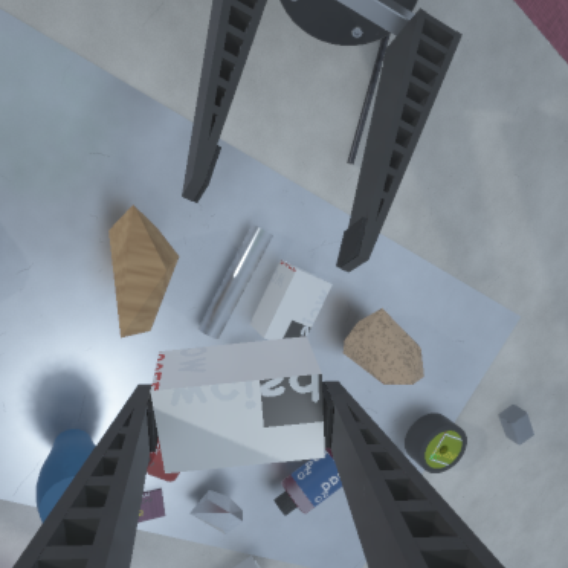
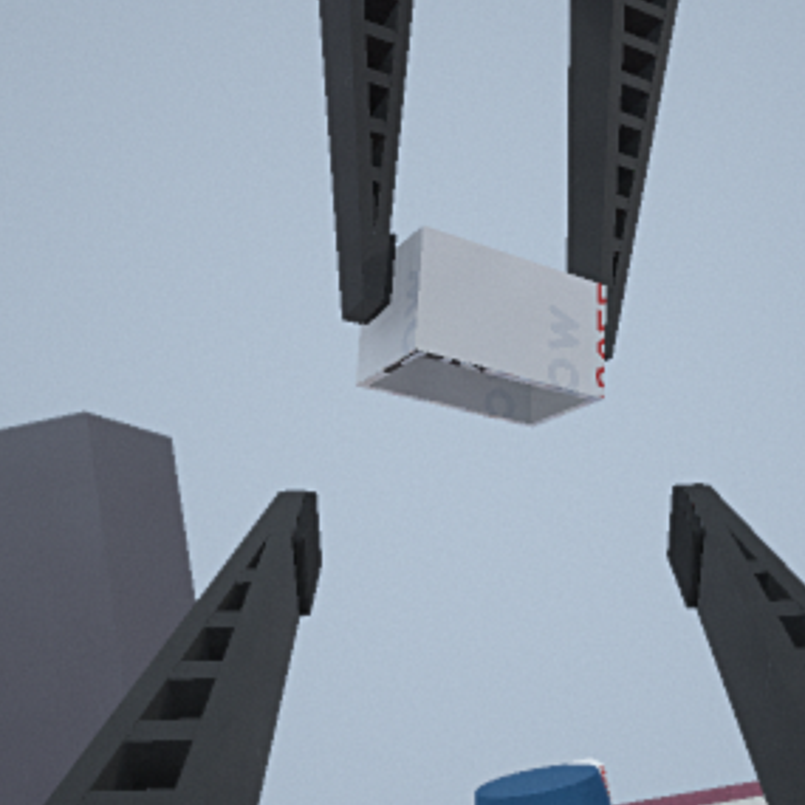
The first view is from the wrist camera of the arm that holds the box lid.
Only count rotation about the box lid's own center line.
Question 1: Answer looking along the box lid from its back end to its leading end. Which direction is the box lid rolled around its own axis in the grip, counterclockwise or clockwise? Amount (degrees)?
Counterclockwise, 5.4°
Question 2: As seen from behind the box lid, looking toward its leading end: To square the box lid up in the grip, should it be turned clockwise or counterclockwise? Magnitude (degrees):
Clockwise, 5.4°
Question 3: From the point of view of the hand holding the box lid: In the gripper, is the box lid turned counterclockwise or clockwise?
Counterclockwise
